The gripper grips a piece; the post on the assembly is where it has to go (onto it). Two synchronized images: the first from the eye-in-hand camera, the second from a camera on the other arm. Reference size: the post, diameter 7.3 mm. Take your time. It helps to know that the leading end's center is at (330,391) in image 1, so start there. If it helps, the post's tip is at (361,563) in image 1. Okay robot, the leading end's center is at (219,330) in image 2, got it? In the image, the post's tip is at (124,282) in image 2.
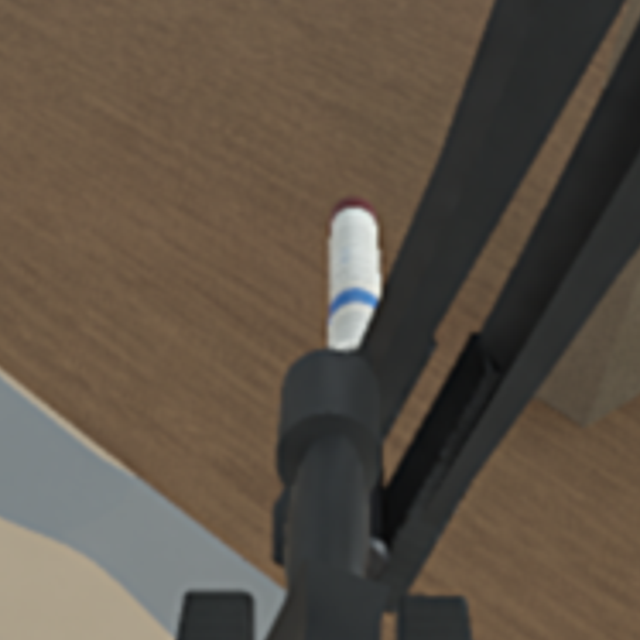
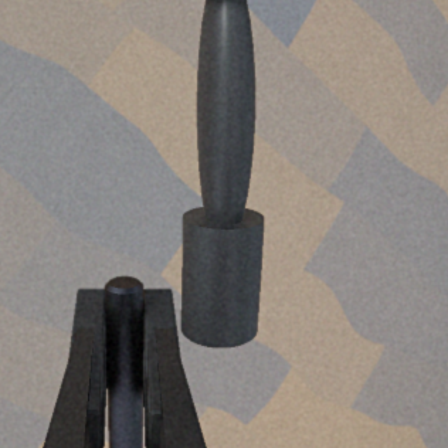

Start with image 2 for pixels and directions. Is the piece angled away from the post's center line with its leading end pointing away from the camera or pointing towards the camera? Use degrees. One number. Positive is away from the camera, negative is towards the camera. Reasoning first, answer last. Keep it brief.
Leading end at (219,330)
30 mm back along its center line: (225,138)
If it were straight, that would be at (227,139)
The difference has a component of 0.8 px away from the camera
At about 1.46 px/mm, that's 0.8 / 1.46 = 0.5 mm
Its rear end leans asin(0.5 / 30) = 1° that way, so its leading end points towards the camera
Answer: -1
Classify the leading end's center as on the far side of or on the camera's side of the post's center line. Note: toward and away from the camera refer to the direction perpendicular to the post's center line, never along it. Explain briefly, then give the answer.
Image 2: leading end at (219,330), post at (124,282)
Image 1: leading end at (330,391), post at (361,563)
Let g be the gap along the axis, d the offset away from image 2's camera, and s the offset to the right in image 2
s ≈ 16.2 mm
In image 2 it looks -7.8 mm out along the axis: 0.91 g + 0.4 d - 0.03 s = -7.8
In image 1 it looks -3.4 mm across the axis (right is positive): -0.54 d - 0.84 s = -3.4
Solving: g = 0.3 mm, d = -18.9 mm
Answer: Camera's side
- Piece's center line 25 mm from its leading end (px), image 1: (328,489)
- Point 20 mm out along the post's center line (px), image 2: (123,176)
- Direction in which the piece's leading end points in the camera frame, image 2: [0.02, 0.96, 0.28]
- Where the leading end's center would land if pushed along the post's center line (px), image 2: (219,332)
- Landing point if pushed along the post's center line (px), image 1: (330,390)
